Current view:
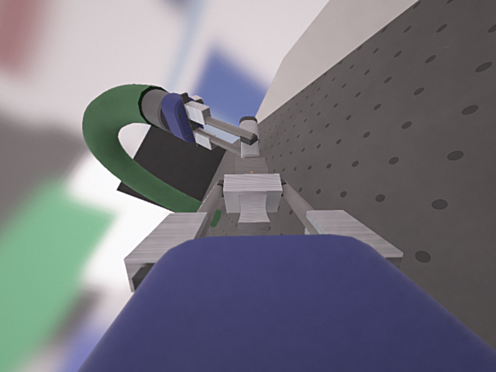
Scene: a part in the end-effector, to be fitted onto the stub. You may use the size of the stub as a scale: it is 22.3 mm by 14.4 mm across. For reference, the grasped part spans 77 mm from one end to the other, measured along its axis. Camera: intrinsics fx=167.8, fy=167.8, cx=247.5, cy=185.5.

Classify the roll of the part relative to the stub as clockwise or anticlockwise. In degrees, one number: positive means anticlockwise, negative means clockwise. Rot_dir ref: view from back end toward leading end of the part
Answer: 0.0

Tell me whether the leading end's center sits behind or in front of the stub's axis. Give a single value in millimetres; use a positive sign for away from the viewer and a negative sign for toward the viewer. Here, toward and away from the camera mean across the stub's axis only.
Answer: 0.0

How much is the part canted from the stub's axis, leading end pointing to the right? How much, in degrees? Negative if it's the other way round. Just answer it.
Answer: 0.0

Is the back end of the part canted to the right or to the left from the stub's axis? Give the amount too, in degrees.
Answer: 0.0 degrees

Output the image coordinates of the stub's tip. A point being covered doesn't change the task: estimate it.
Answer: (250, 160)

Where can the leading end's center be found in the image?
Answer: (250, 165)

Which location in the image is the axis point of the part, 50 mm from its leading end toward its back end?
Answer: (252, 202)

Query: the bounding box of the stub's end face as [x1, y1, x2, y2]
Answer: [242, 156, 258, 163]

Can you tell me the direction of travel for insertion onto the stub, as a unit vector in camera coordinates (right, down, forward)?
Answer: [-0.02, -0.77, 0.64]

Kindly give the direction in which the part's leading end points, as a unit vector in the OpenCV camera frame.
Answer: [-0.02, -0.77, 0.64]

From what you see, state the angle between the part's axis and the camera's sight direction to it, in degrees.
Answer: 43.5 degrees

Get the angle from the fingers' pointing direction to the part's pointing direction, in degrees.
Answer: 35.0 degrees

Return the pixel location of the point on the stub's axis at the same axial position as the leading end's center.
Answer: (250, 165)

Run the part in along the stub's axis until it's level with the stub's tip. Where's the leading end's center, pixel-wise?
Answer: (250, 160)
